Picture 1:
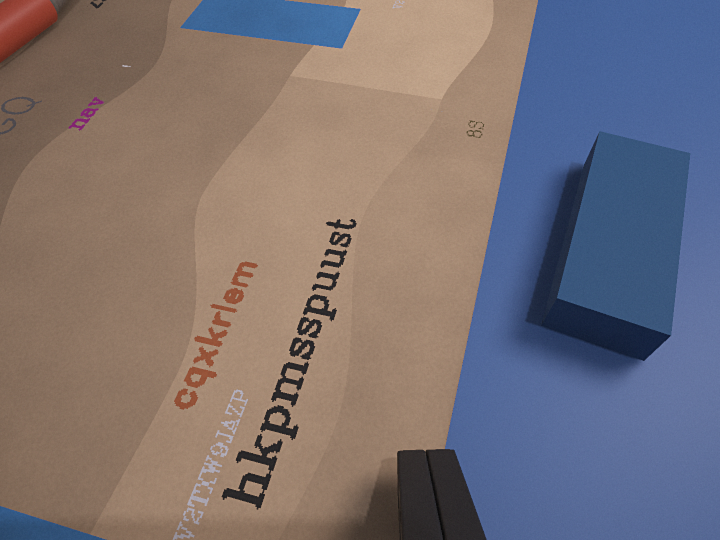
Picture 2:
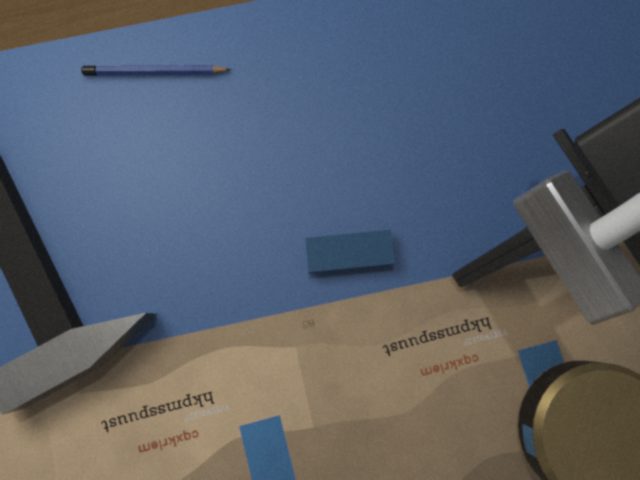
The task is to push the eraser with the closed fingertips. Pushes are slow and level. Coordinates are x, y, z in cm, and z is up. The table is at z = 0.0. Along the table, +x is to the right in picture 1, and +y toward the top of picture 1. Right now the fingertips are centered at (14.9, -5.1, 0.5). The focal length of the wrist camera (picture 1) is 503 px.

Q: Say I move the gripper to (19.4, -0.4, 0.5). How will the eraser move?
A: It slides along with almost no turn.

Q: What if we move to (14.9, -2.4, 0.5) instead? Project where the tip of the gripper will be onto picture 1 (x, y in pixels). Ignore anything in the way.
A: (416, 336)

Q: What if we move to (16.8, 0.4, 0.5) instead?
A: (483, 232)
